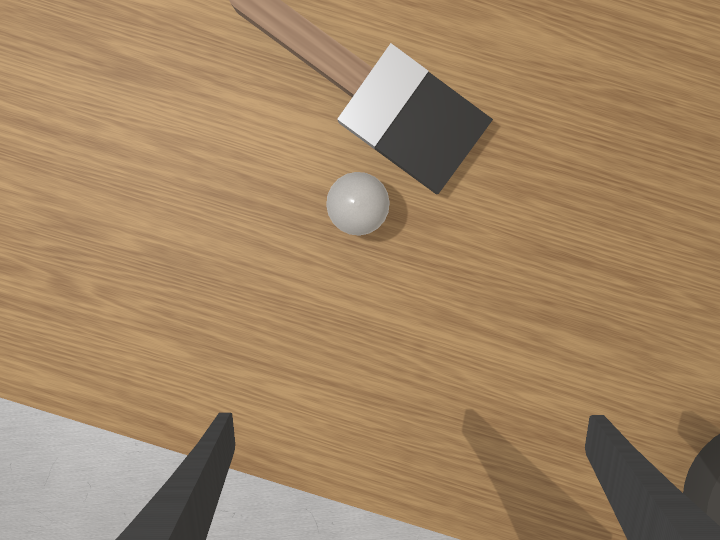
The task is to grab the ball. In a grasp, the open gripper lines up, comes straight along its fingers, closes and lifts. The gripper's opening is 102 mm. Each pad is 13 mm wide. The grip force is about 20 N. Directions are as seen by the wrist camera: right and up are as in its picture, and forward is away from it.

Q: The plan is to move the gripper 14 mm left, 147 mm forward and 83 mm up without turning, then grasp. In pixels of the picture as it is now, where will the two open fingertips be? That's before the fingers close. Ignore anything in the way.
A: (268, 204) and (452, 204)

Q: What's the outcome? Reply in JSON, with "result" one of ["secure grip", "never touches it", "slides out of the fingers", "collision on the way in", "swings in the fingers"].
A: {"result": "secure grip"}

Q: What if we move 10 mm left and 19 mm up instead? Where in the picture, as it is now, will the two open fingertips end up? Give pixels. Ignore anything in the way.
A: (199, 362) and (552, 364)

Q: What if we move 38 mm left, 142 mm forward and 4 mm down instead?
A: (223, 361) and (409, 362)

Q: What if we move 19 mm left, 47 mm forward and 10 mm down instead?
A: (210, 418) and (483, 420)

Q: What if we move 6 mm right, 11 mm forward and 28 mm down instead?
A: (261, 510) and (592, 514)

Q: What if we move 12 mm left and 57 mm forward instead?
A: (236, 387) and (496, 388)

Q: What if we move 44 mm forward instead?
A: (261, 394) and (537, 396)

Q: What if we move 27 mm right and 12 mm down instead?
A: (325, 469) and (679, 472)
